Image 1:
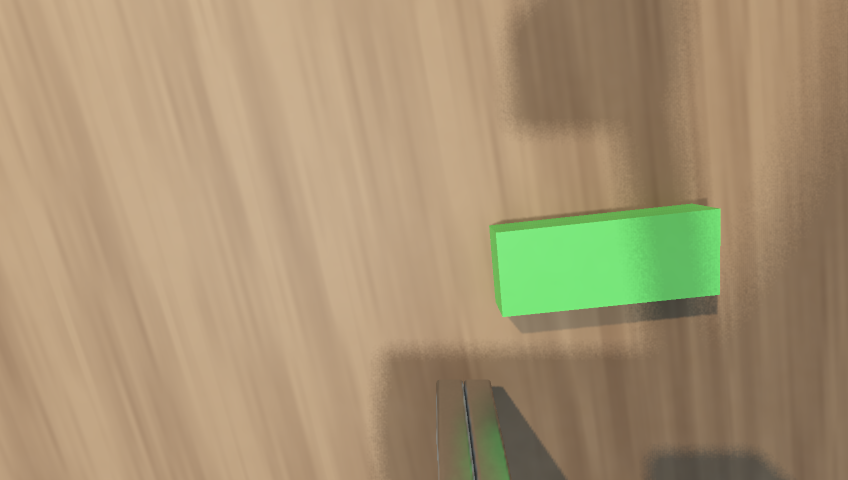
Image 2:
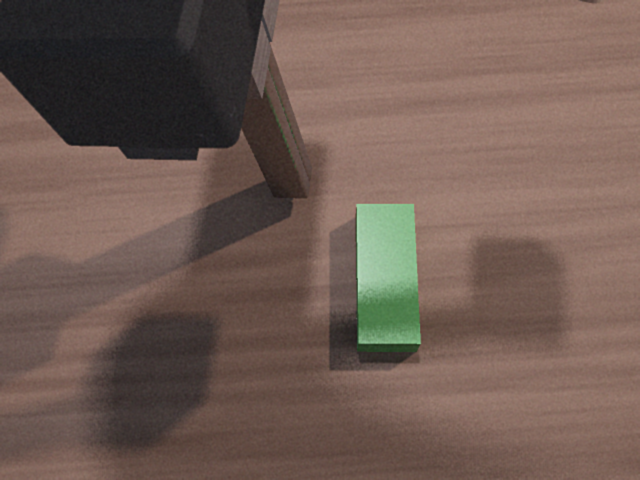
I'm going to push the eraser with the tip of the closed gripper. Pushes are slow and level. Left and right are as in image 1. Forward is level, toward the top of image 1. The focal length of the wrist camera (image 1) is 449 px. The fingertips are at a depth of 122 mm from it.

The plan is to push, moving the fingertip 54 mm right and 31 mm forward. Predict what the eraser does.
It slides, and turns counterclockwise by about 10° (seen from above).

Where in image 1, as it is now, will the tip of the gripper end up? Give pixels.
[671, 288]

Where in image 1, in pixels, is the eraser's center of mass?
[599, 258]

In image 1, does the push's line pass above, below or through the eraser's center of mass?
Below it

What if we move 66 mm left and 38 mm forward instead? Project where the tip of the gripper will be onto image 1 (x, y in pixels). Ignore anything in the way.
[207, 261]
